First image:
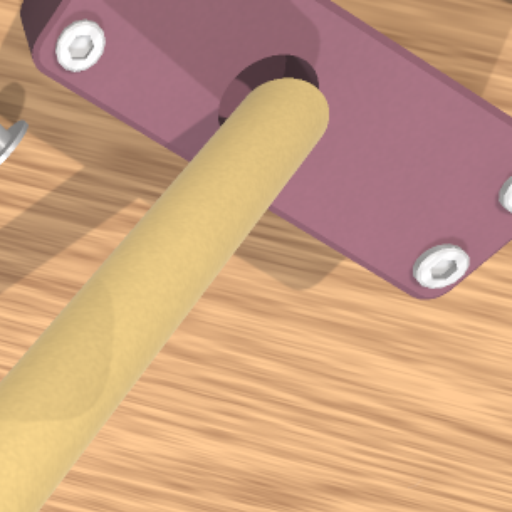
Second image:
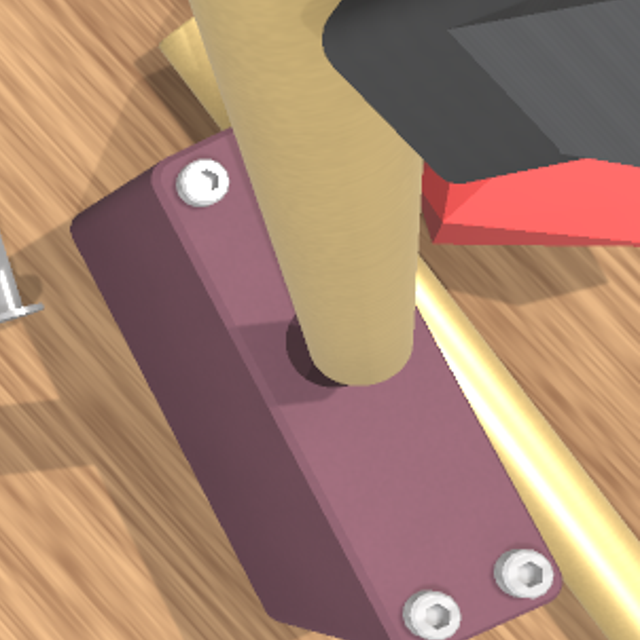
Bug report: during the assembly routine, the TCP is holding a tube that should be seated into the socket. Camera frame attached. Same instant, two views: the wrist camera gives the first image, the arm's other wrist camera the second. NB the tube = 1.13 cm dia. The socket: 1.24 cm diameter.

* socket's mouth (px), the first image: (267, 102)
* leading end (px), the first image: (281, 119)
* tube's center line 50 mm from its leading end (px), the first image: (115, 324)
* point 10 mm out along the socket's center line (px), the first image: (287, 122)
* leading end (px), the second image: (359, 343)
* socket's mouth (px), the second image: (332, 342)
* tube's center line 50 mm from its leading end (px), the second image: (344, 238)
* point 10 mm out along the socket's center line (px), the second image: (378, 334)
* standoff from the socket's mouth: 6.2 mm
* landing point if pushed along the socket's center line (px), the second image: (332, 348)
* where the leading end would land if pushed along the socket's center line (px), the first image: (268, 107)
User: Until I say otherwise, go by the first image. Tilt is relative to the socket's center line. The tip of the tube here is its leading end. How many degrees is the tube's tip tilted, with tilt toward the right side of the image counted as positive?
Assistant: 28°
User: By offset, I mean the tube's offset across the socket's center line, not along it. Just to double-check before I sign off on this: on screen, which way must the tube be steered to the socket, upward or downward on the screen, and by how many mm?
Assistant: Upward, 0.7 mm
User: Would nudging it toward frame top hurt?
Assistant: No
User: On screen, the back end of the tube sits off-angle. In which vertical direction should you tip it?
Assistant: Up
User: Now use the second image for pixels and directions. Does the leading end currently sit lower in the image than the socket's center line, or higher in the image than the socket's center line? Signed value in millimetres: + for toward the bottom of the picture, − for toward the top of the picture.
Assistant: +0.8
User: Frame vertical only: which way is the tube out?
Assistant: Toward the bottom
